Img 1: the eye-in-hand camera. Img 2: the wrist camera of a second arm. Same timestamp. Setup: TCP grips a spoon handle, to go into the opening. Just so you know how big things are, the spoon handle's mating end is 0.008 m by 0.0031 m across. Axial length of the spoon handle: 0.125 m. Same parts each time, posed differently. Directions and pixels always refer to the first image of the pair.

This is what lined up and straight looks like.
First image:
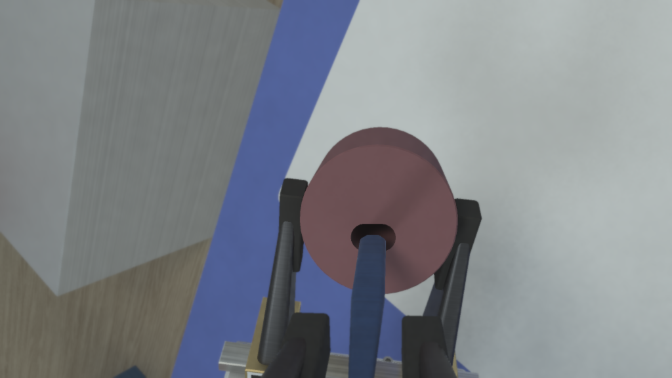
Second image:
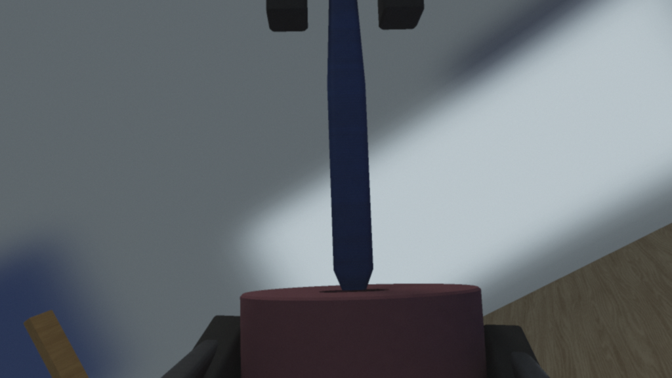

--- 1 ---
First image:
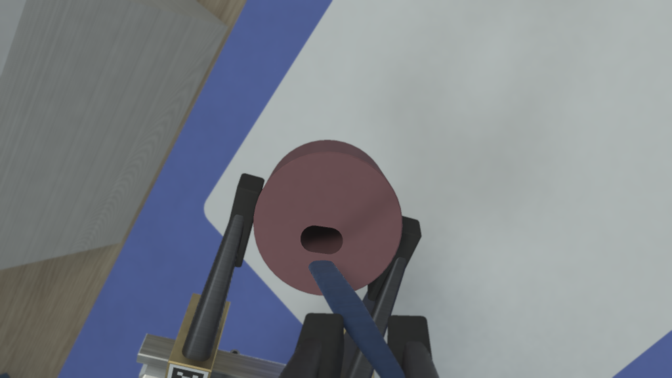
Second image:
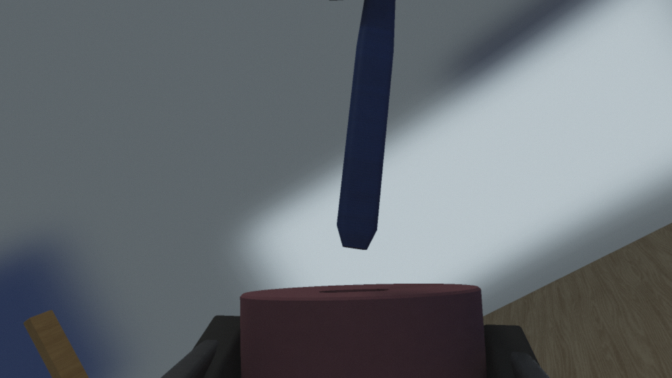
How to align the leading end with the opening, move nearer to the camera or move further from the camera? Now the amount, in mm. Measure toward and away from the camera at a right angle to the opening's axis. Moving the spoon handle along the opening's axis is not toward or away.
Nearer, 5.2 mm

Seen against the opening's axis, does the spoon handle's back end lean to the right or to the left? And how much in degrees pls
Right, 9 degrees

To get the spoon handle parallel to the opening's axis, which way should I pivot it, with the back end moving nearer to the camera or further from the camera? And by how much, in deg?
Further, 5 degrees

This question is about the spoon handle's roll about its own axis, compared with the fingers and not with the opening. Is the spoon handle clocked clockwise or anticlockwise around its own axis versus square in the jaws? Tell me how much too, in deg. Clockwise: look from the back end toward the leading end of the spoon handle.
Anticlockwise, 1 degree

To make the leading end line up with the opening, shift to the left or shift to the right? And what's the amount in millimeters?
Right, 0.6 mm

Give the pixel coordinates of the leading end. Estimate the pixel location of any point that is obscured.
(319, 263)

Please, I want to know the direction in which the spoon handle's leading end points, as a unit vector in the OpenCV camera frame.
[-0.17, -0.11, 0.98]
